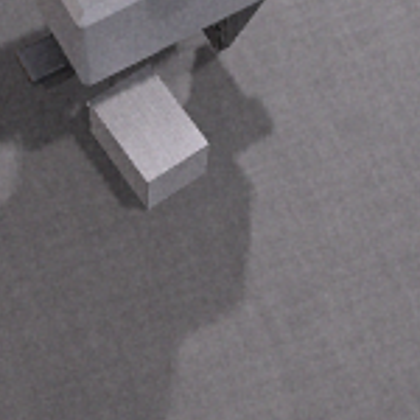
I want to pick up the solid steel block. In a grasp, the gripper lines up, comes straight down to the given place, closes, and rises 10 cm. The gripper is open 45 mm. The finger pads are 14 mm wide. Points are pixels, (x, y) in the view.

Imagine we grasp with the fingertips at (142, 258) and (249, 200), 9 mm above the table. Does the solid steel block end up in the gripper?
No.
